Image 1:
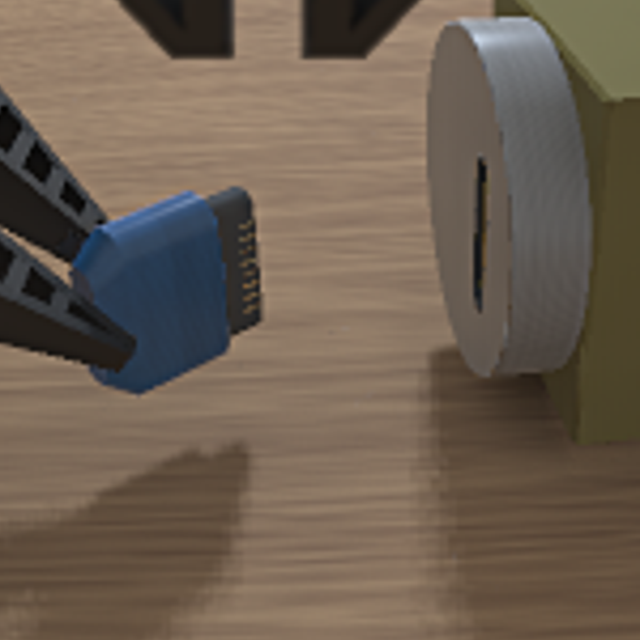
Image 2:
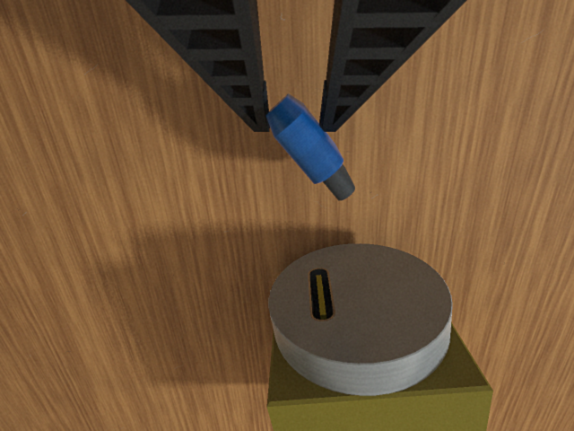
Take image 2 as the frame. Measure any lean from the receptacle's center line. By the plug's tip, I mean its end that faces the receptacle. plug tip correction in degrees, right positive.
-31.6

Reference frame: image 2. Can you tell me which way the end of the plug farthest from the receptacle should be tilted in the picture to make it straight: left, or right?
Right

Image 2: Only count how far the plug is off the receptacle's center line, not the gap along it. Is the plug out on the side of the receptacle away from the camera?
Yes

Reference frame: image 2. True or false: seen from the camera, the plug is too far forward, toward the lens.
False

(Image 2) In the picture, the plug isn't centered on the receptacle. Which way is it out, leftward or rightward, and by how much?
Rightward, 12 mm

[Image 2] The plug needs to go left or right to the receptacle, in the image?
Left

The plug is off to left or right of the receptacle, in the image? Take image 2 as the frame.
Right
